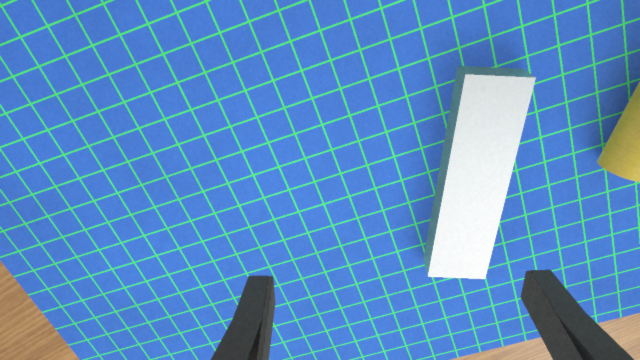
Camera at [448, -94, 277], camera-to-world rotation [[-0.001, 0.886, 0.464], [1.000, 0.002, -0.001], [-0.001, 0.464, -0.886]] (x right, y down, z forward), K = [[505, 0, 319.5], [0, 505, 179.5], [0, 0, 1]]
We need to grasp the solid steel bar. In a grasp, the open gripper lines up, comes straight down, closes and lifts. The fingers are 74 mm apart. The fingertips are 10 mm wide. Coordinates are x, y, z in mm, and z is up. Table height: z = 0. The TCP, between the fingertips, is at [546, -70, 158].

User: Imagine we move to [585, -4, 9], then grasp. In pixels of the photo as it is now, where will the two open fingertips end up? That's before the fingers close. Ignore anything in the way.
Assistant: [408, 176] and [532, 173]

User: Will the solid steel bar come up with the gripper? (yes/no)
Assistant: yes
